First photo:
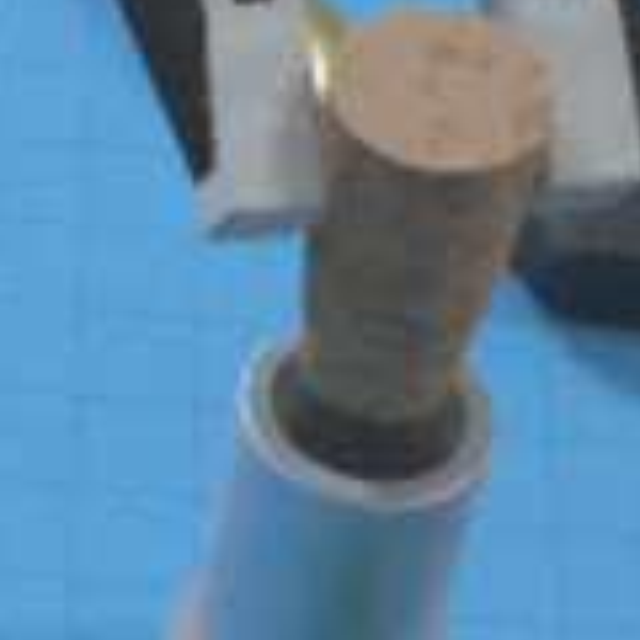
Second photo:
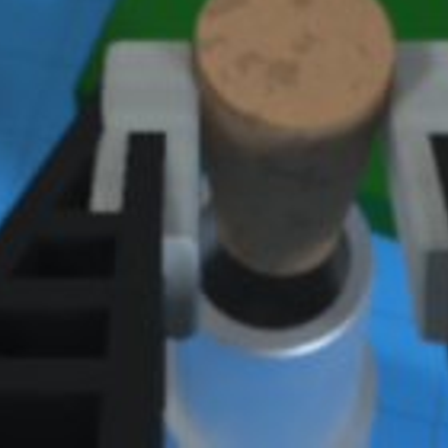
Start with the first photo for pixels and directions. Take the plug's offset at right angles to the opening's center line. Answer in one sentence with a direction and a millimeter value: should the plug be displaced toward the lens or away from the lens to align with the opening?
It should be displaced 0.9 mm away from the lens.

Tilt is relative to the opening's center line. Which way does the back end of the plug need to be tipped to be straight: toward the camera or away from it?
The back end needs to be tipped away from the camera.

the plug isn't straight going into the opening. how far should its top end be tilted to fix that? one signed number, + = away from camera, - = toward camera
+3°
